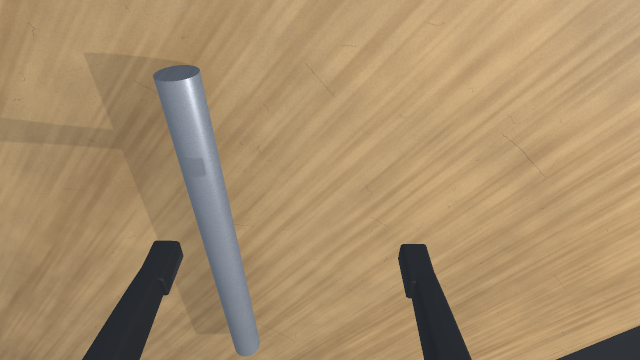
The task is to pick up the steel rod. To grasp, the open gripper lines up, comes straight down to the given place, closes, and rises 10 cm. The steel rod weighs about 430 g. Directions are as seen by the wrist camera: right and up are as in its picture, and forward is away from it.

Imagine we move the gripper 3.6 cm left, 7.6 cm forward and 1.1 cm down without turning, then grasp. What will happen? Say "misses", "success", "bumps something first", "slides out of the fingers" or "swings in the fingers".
success
